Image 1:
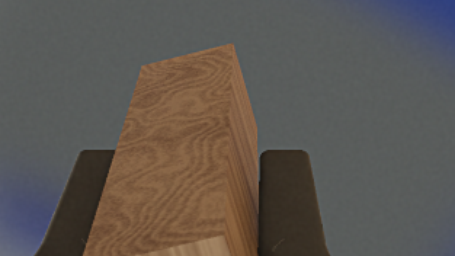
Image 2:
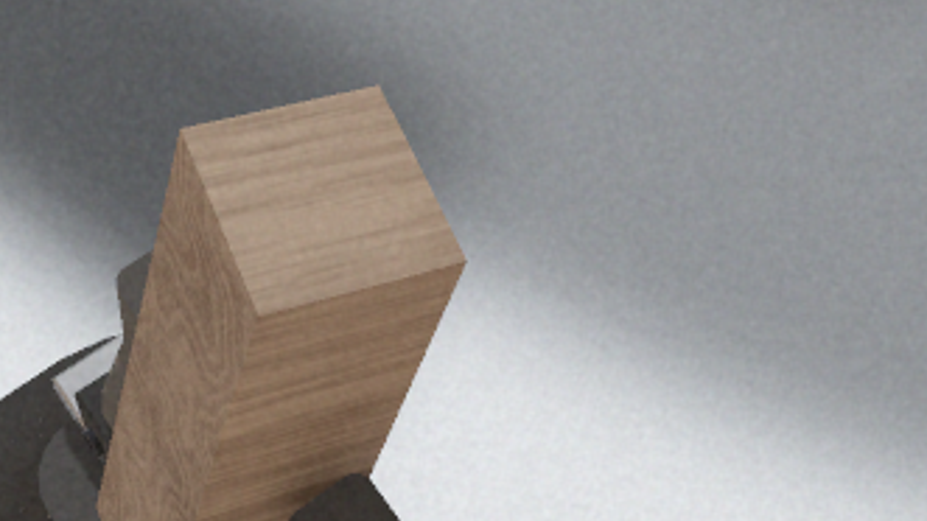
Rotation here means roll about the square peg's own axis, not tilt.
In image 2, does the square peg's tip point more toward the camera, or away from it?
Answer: toward
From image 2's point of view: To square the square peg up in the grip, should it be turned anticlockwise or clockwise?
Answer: anticlockwise
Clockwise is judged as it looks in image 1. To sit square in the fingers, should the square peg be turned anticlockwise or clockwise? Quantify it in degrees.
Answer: clockwise, 14°
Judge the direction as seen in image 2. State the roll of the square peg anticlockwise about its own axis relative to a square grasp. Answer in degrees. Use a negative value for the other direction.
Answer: -14
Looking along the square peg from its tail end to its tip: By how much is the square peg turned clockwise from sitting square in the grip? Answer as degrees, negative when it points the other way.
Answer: -14
